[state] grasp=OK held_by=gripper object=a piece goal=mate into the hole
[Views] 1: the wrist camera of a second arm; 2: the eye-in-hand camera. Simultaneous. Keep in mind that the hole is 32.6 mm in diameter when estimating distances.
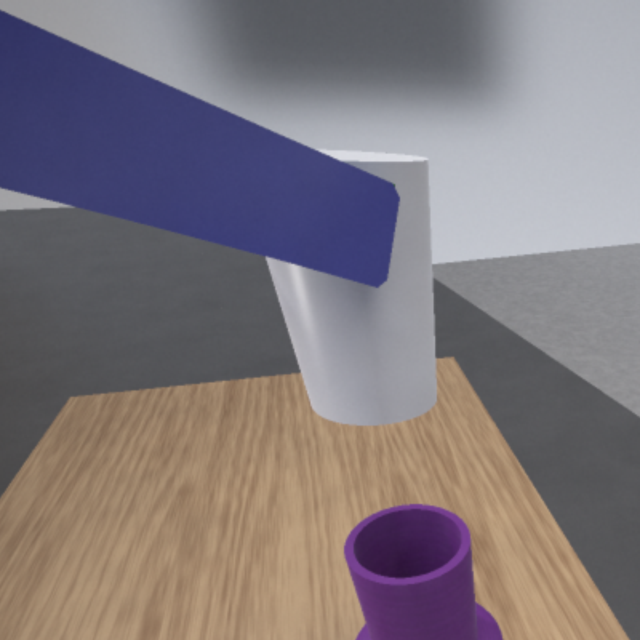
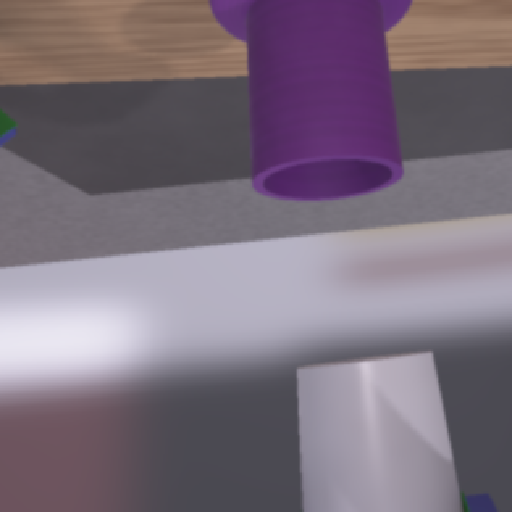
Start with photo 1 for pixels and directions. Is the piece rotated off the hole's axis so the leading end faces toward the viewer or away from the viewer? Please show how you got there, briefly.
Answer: If it were straight, the piece would be seen about 66° from end-on
It's seen about 68° from end-on
Its rear end leans 68 - 66 = 2° away from the viewer, so its leading end points toward the viewer
So: toward
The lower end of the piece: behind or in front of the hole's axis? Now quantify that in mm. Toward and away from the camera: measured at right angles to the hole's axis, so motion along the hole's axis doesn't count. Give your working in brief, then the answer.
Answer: Photo 1: leading end at [375, 398], hole at [408, 540]
Photo 2: leading end at [364, 359], hole at [328, 180]
Let g be the gap along the axis, d the offset away from photo 1's camera, and s the offset to the right in photo 1
s ≈ -1.3 mm
In photo 1 it looks 36.1 mm out along the axis: 0.78 g + 0.63 d = 36.1
In photo 2 it looks 4.7 mm across the axis (right is positive): 0.99 d - 0.13 s = 4.7
Solving: g = 42.6 mm, d = 4.6 mm
So: 4.6 mm behind
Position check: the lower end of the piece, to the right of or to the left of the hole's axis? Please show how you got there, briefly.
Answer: Leading end at [375, 398], hole at [408, 540]
Gap along the axis ≈ 42.7 mm
Pushed straight in, it lands at [402, 532]
Its miss has a component of 4.3 px to the left
Scale that way ≈ 3.32 px/mm
Offset = 4.3 / 3.32 = 1.3 mm
So: left
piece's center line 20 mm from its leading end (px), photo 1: [360, 309]
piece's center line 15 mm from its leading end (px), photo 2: [373, 432]
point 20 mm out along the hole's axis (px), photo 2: [335, 260]
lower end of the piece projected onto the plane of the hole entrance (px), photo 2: [347, 178]
